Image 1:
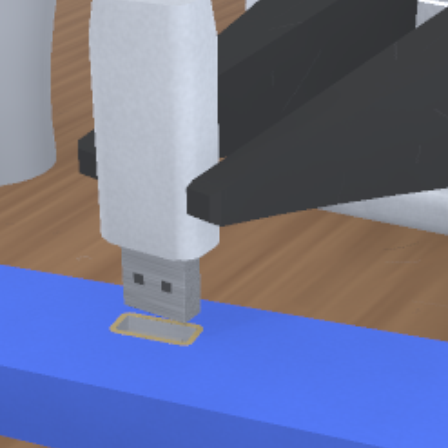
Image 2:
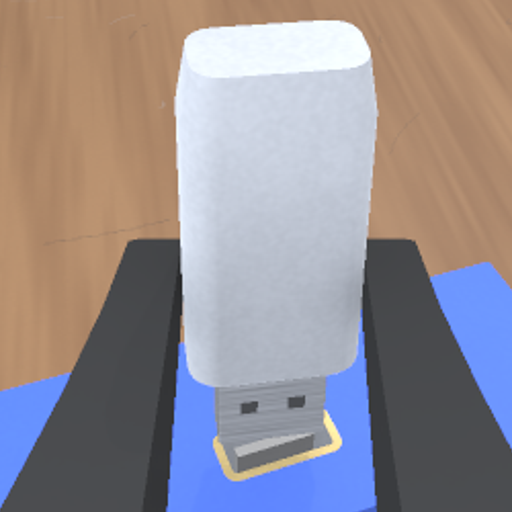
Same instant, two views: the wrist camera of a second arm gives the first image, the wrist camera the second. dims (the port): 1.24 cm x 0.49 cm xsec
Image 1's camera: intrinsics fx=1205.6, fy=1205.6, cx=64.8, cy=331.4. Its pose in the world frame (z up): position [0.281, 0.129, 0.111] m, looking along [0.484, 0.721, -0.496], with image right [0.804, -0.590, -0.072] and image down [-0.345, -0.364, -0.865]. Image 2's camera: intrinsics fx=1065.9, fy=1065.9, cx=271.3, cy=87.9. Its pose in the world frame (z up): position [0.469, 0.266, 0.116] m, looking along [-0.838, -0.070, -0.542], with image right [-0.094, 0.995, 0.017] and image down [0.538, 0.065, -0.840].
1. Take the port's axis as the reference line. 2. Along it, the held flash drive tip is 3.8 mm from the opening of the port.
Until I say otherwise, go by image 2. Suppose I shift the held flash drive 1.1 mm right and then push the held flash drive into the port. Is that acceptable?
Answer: Not yet. Twist the held flash drive 12° counterclockwise, as seen from its top. Then make that move, and guide it straight in.
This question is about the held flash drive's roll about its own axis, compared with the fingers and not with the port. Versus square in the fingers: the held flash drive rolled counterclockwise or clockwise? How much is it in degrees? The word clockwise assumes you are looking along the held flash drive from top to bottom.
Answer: 9° counterclockwise
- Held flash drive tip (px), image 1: (162, 309)
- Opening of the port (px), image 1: (156, 328)
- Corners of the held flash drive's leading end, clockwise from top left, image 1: (123, 305), (139, 293), (201, 312), (185, 324)
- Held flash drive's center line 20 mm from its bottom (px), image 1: (157, 193)
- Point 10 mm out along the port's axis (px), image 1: (153, 273)
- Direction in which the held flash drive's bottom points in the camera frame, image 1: [0.07, 0.87, 0.50]
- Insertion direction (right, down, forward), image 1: [0.07, 0.87, 0.50]
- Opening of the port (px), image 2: (277, 442)
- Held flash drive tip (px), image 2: (268, 423)
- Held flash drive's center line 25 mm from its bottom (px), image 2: (272, 258)
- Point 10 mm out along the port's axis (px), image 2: (279, 383)
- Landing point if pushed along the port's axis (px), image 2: (268, 445)
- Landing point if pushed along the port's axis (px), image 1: (162, 329)
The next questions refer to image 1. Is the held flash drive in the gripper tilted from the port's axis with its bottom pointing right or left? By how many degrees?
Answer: 0°
